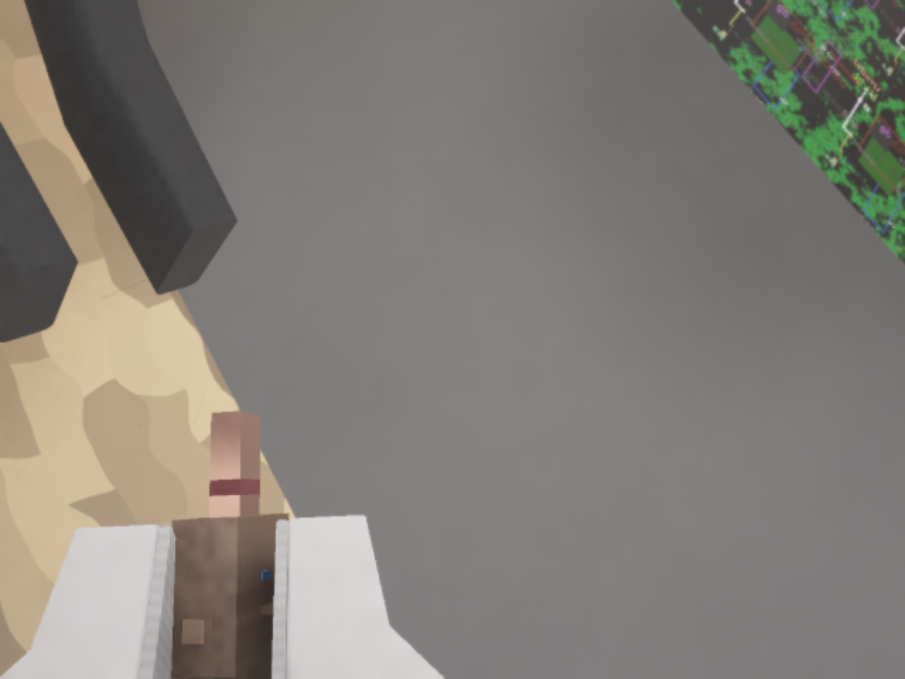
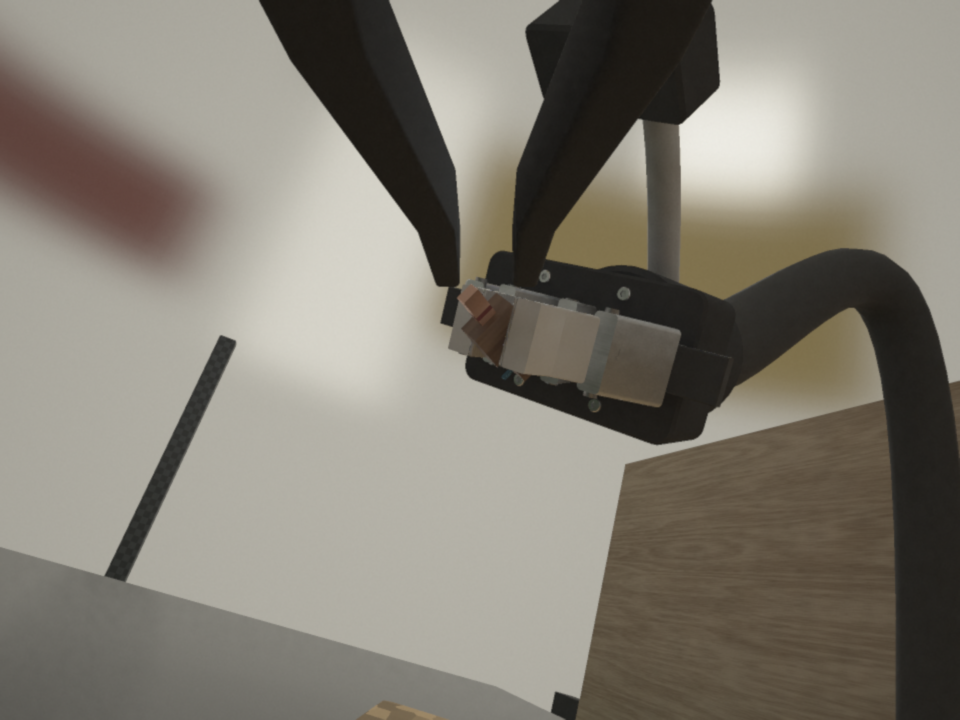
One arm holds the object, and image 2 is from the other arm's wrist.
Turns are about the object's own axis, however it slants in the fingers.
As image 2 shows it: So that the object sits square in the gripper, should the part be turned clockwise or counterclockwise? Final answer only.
Counterclockwise
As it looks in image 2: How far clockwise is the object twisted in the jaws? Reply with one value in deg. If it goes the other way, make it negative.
19
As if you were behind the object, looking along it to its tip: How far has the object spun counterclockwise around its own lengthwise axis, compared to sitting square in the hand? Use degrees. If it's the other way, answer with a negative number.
19
